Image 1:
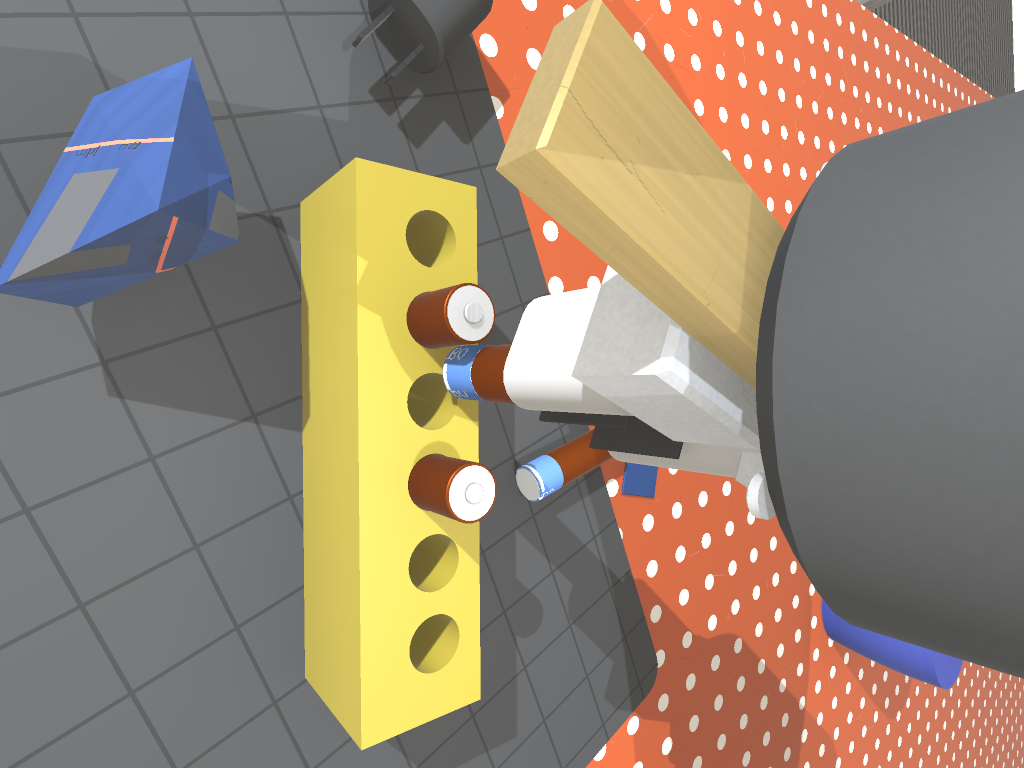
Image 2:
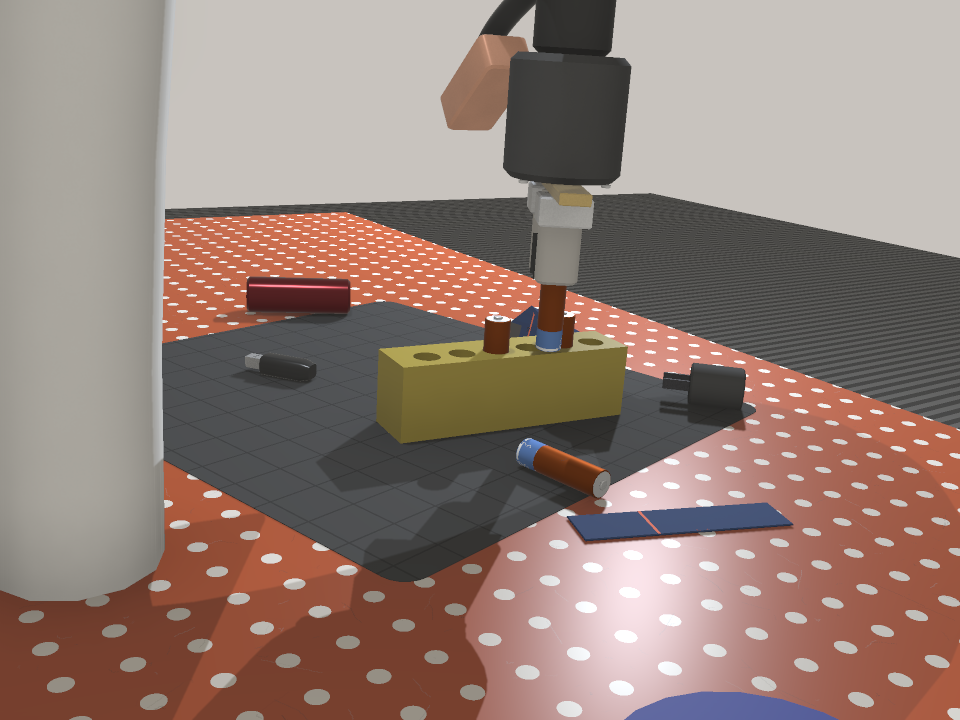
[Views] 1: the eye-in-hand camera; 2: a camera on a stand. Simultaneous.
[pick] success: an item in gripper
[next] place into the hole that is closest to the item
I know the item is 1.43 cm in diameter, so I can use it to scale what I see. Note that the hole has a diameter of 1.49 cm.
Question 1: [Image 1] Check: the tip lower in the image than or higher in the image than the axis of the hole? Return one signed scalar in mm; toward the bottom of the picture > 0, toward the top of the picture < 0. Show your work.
Tip at [463, 372], hole at [433, 401]
Gap along the axis ≈ 1.7 mm
Pushed straight in, it lands at [460, 372]
Its miss has a component of 29.3 px toward the top of the picture
Scale that way ≈ 3.79 px/mm
Offset = 29.3 / 3.79 = 7.7 mm
=> -7.7
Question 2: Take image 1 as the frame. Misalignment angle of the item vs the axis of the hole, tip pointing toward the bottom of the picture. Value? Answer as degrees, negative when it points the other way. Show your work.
Tip at [463, 372]
10 mm back along its center line: [488, 373]
If it were straight, that would be at [485, 371]
The difference has a component of 1.7 px toward the bottom of the picture
At about 3.97 px/mm, that's 1.7 / 3.97 = 0.4 mm
Its back end leans asin(0.4 / 10) = 2° that way, so its tip points toward the top of the picture
=> -2
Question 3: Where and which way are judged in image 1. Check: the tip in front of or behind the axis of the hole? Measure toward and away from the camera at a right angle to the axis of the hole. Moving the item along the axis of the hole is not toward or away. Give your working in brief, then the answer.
Image 1: tip at [463, 372], hole at [433, 401]
Image 2: tip at [548, 347], hole at [528, 347]
Let g be the gap along the axis, d the offset away from image 1's camera, and s the offset downward in image 1
s ≈ -7.7 mm
In image 1 it looks 7.7 mm out along the axis: 0.5 g + 0.87 d + 0.05 s = 7.7
In image 2 it looks 0.8 mm out along the axis: 0.96 g - 0.24 d - 0.14 s = 0.8
Solving: g = 1.8 mm, d = 8.3 mm
=> Behind
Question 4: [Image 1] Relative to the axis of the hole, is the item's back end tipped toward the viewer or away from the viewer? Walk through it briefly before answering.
Tip at [463, 372]
10 mm back along its center line: [488, 373]
If it were straight, that would be at [485, 371]
The difference has a component of 2.6 px away from the viewer
At about 3.25 px/mm, that's 2.6 / 3.25 = 0.8 mm
Its back end leans asin(0.8 / 10) = 5° that way, so its tip points toward the viewer
=> Away
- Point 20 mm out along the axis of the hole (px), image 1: [476, 403]
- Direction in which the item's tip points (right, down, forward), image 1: [-0.67, -0.04, 0.74]
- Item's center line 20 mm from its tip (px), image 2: [551, 314]
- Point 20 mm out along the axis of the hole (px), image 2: [531, 313]
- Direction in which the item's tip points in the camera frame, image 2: [-0.06, 0.92, 0.38]
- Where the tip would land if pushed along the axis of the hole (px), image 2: [547, 350]
